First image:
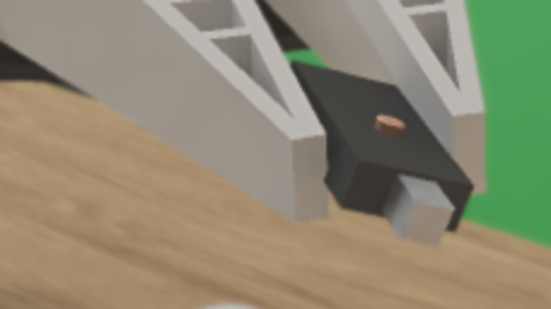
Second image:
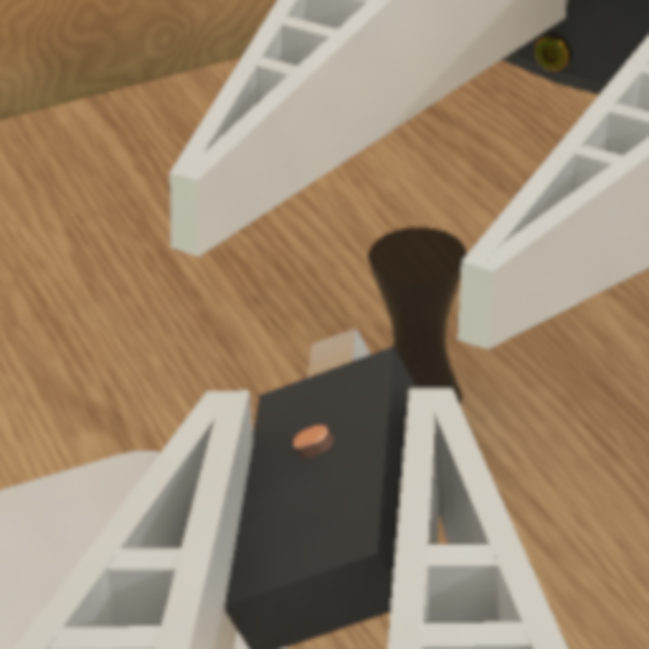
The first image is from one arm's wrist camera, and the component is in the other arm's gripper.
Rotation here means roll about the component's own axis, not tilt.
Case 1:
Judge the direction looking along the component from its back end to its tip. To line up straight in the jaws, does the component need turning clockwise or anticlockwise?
Clockwise
